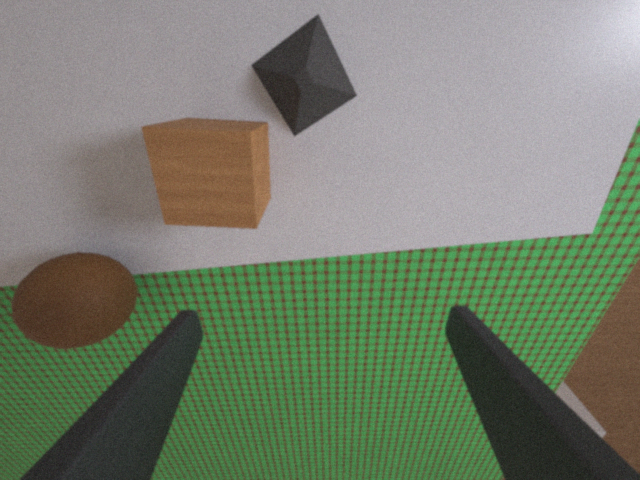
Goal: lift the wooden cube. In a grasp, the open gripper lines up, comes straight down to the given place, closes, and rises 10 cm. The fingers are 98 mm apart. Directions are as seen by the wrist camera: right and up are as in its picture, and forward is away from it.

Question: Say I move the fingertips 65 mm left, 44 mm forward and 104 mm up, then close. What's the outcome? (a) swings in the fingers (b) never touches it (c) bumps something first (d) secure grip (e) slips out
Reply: d
